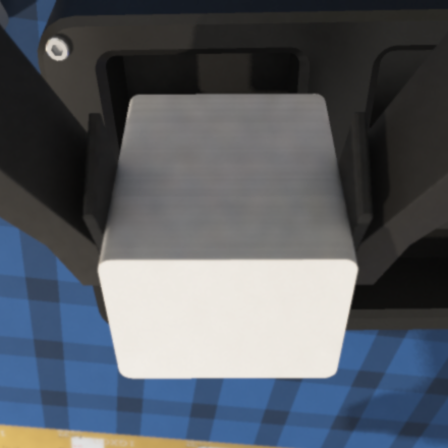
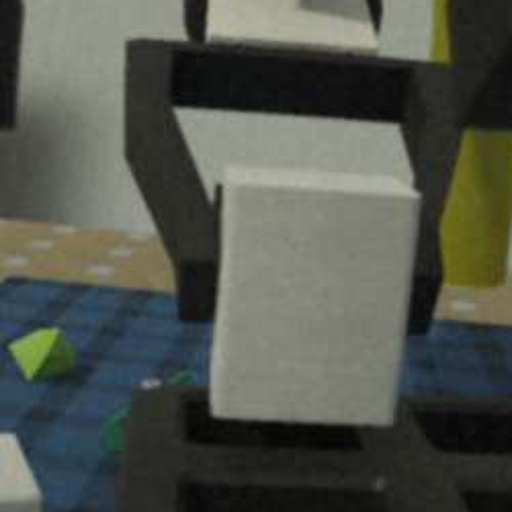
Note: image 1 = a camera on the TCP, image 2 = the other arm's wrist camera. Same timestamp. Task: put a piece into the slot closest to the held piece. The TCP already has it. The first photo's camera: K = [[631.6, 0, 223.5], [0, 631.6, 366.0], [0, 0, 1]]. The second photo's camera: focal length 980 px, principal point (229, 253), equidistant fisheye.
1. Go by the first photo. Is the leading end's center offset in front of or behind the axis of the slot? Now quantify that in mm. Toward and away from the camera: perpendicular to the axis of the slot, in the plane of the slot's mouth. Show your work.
The first photo: leading end at (227, 157), slot at (204, 125)
The second photo: leading end at (298, 397), slot at (272, 419)
Let g be the gap along the axis, d the offset away from the first photo's camera, and s the offset to the right in the first photo
s ≈ 5.4 mm
In the first photo it looks 6.6 mm out along the axis: 0.5 g + 0.87 d - 0.03 s = 6.6
In the second photo it looks 5.8 mm out along the axis: 0.93 g - 0.37 d + 0.03 s = 5.8
Solving: g = 7.5 mm, d = 3.5 mm
=> 3.5 mm behind

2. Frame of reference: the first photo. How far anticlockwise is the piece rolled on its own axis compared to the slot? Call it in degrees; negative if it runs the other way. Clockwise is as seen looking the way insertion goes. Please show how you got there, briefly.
Across its leading end, its midline runs from (136, 158) to (318, 157)
Matched to the slot, that would run from (136, 159) to (318, 156)
So it's rolled about 1° clockwise
=> -1

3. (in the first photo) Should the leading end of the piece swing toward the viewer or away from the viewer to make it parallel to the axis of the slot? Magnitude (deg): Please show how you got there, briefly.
Leading end at (227, 157)
50 mm back along its center line: (227, 316)
If it were straight, that would be at (227, 316)
The difference has a component of 0.0 px away from the viewer
At about 3.92 px/mm, that's 0.0 / 3.92 = 0.0 mm
Its tail end leans asin(0.0 / 50) = 0° that way
=> 0°
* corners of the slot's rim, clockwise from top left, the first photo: (102, 60), (301, 56), (291, 180), (123, 183)
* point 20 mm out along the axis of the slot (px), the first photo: (202, 175)
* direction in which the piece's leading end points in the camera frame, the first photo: [0.00, -0.77, 0.63]
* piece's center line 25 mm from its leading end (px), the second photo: (308, 296)
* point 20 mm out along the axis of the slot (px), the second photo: (279, 341)
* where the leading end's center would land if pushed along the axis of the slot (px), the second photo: (295, 426)
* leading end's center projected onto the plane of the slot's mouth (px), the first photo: (227, 139)

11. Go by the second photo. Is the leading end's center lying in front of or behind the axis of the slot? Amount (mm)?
3.1 mm in front

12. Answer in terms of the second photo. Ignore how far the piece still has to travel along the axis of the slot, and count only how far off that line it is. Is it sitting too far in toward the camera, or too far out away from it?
Too far in toward the camera
